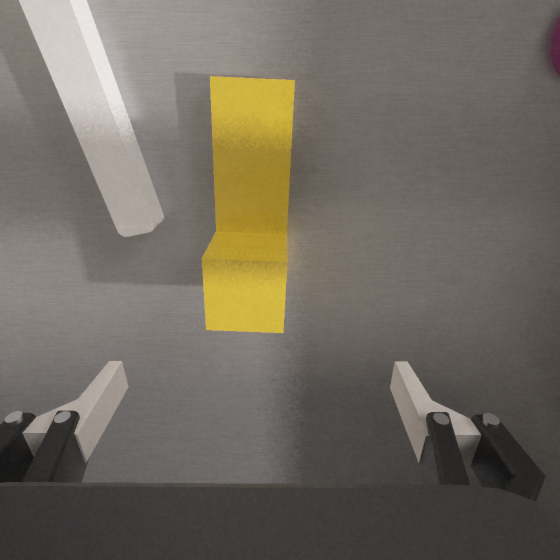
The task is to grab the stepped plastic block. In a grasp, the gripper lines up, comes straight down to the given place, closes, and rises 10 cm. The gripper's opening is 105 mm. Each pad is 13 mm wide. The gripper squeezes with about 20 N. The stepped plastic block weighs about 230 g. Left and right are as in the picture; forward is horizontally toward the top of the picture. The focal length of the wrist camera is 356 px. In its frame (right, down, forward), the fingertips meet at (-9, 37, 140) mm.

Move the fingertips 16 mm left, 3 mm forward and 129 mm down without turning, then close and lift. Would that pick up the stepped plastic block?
Yes.

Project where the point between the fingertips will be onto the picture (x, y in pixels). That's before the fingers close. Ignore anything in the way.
(246, 247)

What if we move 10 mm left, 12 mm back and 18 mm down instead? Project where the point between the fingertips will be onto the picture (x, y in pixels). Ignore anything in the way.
(240, 368)

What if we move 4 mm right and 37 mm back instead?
(270, 440)

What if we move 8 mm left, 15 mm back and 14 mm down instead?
(242, 379)

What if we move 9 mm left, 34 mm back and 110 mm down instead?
(256, 305)

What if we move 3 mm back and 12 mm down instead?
(260, 361)

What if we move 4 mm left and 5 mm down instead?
(248, 366)

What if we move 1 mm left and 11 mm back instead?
(256, 394)

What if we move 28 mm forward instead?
(256, 314)
